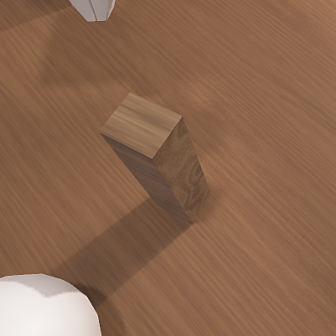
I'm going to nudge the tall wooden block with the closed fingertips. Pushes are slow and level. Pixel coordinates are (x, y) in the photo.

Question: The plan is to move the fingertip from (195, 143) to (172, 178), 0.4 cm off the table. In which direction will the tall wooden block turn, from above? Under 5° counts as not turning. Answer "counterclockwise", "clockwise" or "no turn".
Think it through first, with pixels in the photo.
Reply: In the photo, it goes mostly down.
The center of mass is at (167, 169). Projected to the push's height, it's at (183, 197).
The push's line passes left of the center of mass.
Pushing down, left of the center of mass, turns it counterclockwise.
Answer: counterclockwise
